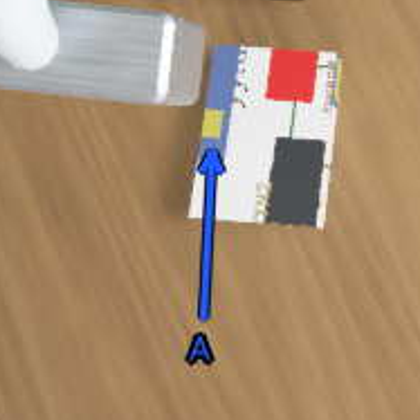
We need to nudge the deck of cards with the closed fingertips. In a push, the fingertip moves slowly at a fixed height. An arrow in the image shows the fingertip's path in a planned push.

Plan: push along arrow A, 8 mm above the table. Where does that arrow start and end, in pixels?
From (203, 317) to (212, 152)

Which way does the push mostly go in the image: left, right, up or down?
up

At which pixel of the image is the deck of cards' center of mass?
(269, 136)

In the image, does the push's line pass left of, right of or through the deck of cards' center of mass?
Left of it

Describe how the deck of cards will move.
It slides, and turns clockwise by about 25° (seen from above).
